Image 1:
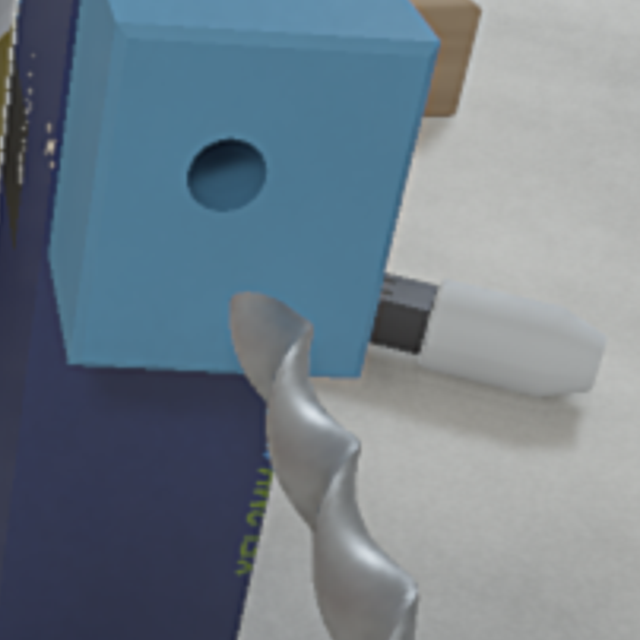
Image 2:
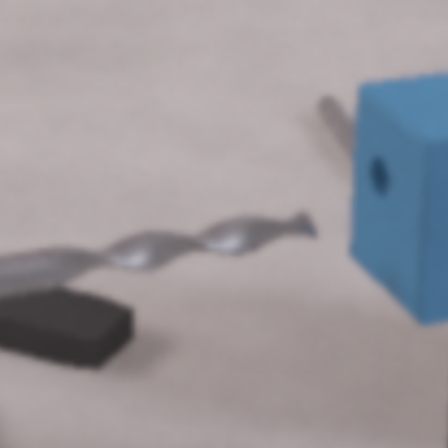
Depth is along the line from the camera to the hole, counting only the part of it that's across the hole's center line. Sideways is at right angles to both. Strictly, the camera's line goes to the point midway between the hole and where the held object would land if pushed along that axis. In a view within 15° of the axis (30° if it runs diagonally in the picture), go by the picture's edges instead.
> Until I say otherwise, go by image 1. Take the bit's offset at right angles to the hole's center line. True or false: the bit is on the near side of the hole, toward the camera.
False

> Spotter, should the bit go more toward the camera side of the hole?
Yes

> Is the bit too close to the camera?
No.
